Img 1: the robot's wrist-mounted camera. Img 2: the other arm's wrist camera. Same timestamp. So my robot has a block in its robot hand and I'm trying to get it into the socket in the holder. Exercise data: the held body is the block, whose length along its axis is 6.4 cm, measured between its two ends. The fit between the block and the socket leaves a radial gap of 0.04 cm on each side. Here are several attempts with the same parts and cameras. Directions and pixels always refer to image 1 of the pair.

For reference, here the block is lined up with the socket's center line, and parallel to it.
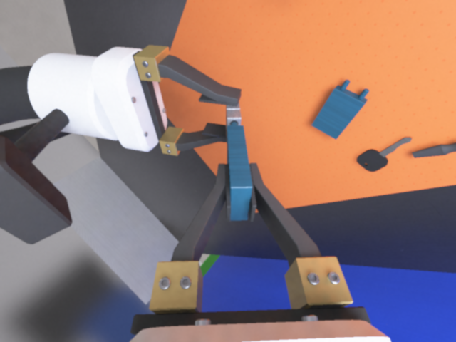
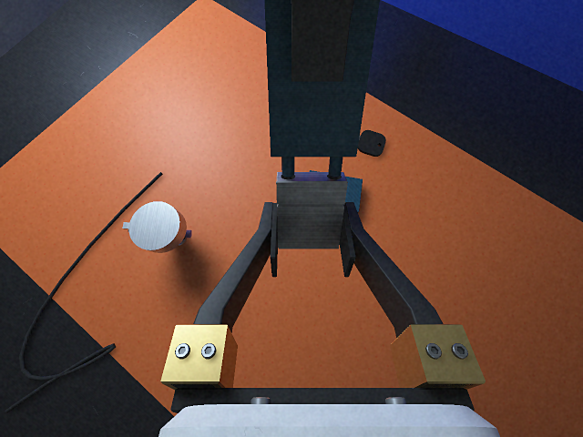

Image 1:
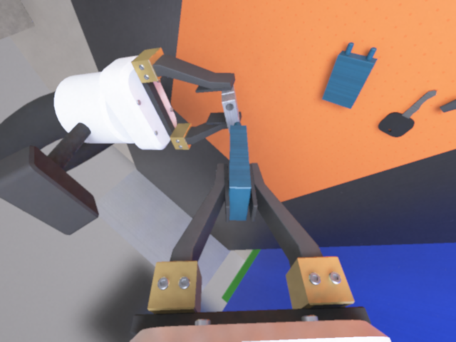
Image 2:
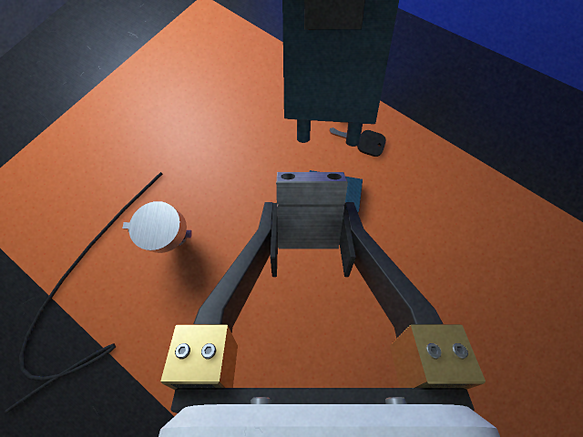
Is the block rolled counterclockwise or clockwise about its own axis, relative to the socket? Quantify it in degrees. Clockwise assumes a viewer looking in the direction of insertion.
Clockwise, 12°
